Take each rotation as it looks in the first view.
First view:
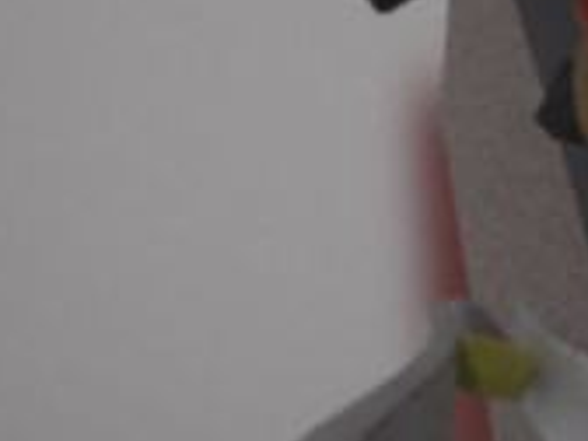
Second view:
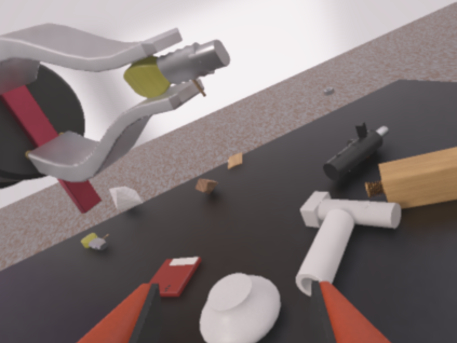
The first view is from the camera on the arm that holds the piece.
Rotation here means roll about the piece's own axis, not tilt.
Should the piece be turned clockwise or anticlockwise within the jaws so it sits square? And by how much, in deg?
Anticlockwise, 16 degrees
